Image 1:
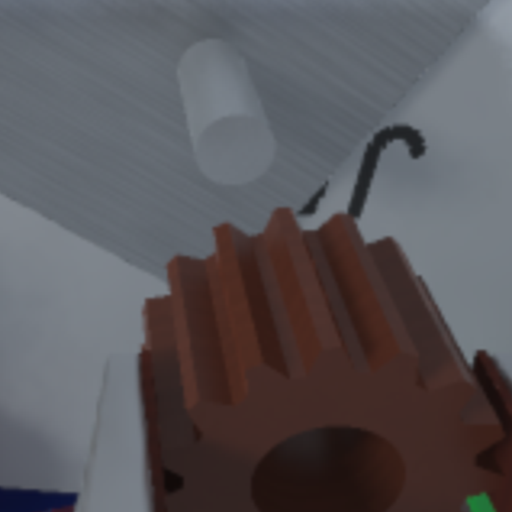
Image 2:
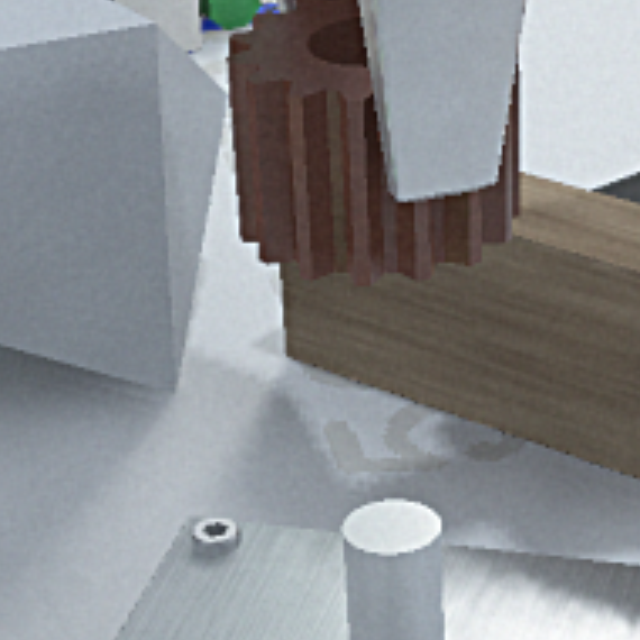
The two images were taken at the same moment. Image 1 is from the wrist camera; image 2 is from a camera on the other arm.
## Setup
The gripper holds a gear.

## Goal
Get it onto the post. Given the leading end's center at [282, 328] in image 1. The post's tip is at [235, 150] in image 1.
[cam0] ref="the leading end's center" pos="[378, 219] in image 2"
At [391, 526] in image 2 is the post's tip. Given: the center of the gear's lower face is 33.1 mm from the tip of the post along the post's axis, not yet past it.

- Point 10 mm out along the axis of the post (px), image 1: [247, 194]
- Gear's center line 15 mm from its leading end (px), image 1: [320, 458]
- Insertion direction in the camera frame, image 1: [0.00, -0.48, 0.88]
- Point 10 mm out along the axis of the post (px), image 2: [388, 439]
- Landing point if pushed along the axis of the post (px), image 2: [391, 523]
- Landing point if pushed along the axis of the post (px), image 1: [230, 149]
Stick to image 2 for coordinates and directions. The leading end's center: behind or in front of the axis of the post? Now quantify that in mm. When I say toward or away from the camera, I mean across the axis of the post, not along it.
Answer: Behind, 0.6 mm
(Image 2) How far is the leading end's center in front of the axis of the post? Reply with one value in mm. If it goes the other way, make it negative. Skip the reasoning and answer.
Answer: -0.6
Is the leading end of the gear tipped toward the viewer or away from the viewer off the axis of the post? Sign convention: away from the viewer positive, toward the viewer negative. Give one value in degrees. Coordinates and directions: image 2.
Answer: 0
